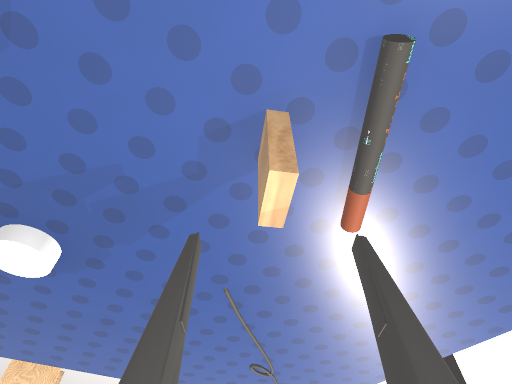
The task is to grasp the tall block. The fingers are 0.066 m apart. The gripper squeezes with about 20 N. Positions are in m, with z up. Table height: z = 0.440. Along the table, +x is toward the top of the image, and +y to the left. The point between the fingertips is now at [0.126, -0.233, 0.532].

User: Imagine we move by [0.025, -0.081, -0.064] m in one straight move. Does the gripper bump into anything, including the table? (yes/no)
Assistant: yes

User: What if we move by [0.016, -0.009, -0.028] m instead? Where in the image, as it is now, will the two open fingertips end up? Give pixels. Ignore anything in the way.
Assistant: [223, 170] and [365, 172]

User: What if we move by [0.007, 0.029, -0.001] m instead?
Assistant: [128, 227] and [286, 229]

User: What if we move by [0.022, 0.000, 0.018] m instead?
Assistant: [185, 237] and [379, 240]

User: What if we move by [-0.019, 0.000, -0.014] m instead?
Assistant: [208, 242] and [339, 244]
